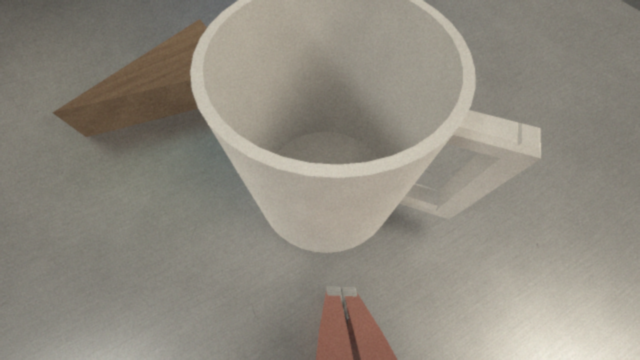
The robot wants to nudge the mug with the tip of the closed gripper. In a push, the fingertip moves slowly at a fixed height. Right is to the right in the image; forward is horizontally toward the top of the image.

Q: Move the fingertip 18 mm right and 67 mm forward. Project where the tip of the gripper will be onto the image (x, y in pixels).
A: [367, 174]

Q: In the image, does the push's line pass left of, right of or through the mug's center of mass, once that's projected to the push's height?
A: Right of it

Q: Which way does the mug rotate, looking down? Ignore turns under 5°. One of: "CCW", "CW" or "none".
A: CCW

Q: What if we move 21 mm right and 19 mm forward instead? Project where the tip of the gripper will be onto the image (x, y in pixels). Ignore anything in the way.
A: [380, 256]
